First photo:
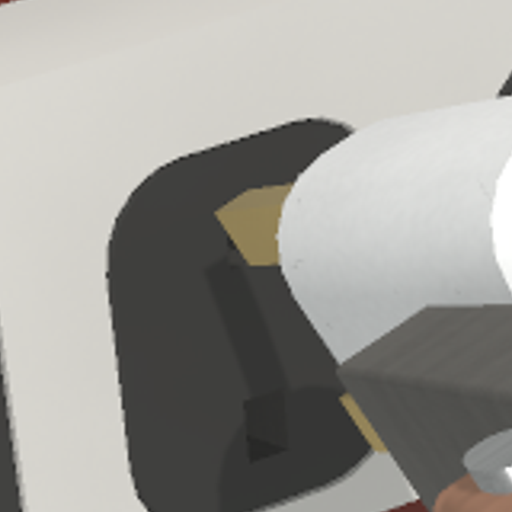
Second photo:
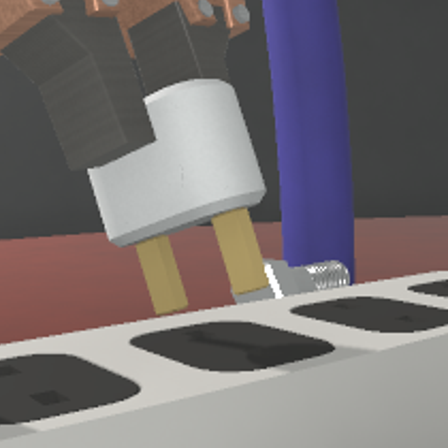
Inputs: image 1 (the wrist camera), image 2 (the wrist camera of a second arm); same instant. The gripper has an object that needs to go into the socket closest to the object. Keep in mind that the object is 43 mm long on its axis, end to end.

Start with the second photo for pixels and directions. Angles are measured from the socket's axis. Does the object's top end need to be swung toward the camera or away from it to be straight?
The top end needs to be swung toward the camera.
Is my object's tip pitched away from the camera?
No.
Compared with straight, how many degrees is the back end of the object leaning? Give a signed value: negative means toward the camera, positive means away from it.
+7°
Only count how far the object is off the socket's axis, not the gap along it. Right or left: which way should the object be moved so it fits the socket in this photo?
right
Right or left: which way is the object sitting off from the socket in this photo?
left
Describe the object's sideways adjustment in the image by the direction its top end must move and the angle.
Right, 15°
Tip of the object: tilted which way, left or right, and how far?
15° to the right
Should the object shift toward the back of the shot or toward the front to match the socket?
Toward the front
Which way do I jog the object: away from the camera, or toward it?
toward
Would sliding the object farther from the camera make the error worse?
Yes
